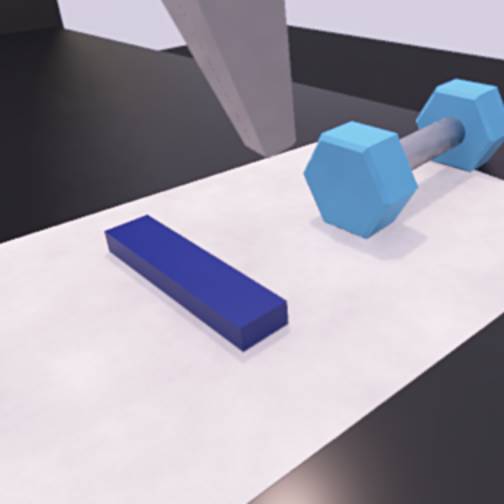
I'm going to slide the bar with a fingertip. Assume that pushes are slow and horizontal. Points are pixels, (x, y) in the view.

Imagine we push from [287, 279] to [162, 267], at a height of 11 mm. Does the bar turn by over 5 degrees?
Yes.
